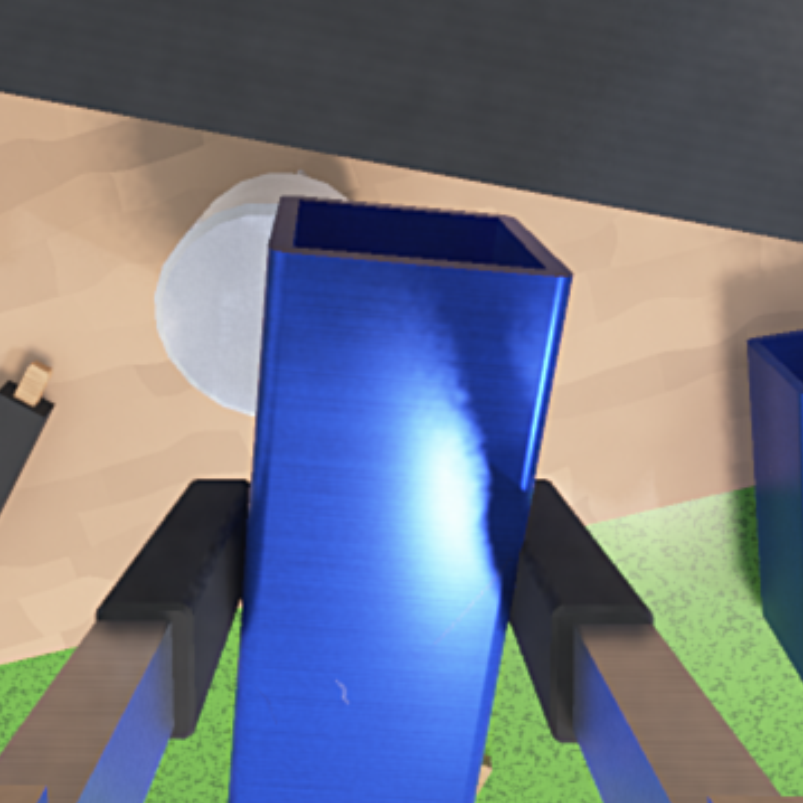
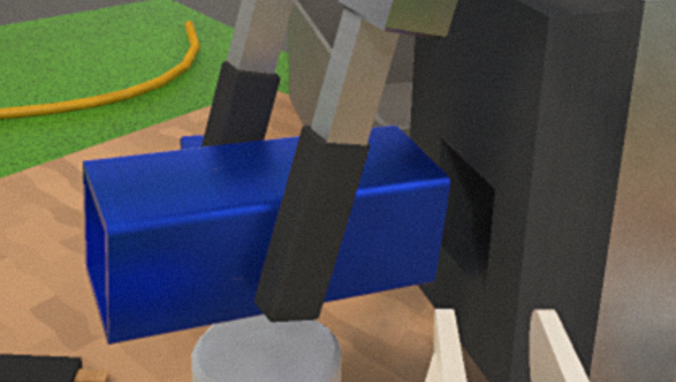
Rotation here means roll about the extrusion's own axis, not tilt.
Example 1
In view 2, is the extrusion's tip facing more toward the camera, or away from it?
away
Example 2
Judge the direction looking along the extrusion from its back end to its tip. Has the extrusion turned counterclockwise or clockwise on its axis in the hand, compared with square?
clockwise
